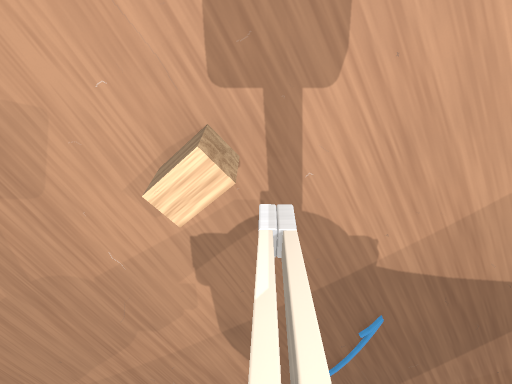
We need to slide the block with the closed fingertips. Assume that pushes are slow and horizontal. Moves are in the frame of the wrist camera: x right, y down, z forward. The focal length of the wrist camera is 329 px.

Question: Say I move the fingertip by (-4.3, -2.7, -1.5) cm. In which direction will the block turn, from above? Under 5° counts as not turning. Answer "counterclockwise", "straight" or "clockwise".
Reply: counterclockwise
